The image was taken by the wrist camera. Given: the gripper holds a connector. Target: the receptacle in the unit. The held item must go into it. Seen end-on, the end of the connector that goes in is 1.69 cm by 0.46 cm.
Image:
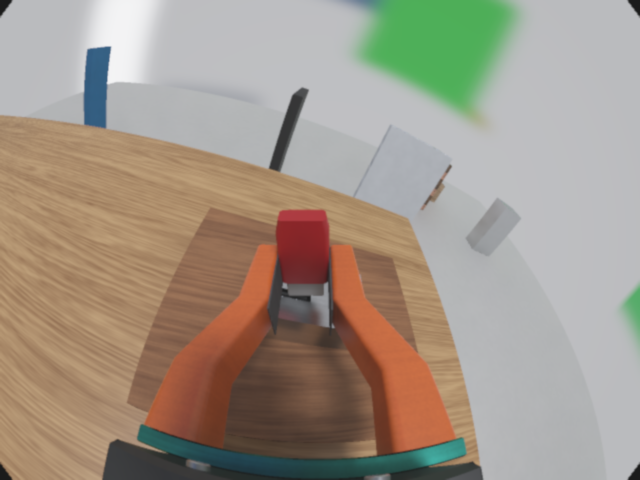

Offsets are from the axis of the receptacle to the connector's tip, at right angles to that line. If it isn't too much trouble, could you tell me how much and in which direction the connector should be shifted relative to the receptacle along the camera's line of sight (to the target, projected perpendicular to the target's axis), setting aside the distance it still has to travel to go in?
2.3 mm toward the camera
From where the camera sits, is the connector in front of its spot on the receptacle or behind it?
behind
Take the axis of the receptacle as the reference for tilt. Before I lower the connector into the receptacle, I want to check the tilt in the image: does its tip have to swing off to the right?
No
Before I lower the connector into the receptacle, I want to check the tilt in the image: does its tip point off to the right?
Yes
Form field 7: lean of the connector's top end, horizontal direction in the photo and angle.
Left, 20°
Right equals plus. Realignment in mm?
-4.6 mm
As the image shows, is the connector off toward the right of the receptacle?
Yes
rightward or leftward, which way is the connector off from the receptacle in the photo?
rightward
